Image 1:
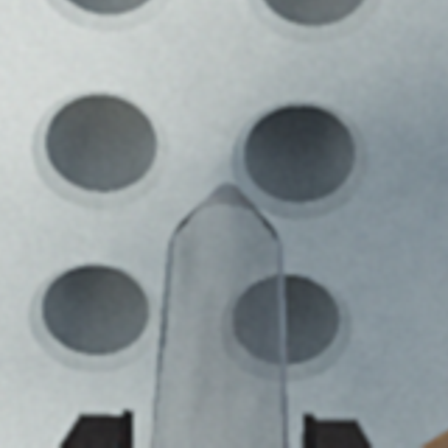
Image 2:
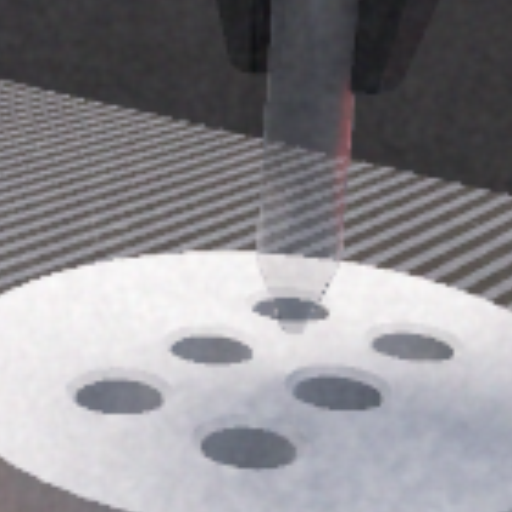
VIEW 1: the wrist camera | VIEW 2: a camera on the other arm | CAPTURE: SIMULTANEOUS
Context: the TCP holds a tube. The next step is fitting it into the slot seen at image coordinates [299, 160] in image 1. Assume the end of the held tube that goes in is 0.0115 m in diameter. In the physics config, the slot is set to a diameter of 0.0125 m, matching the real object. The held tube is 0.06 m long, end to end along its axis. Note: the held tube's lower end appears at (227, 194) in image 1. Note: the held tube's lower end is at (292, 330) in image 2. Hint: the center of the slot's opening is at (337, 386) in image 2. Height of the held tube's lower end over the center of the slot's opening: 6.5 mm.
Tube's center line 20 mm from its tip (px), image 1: (223, 318)
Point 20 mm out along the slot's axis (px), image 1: (307, 274)
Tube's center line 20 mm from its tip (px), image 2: (302, 197)
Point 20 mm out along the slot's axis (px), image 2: (351, 254)
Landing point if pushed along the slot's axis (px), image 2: (289, 371)
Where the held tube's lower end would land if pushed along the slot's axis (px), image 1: (227, 160)
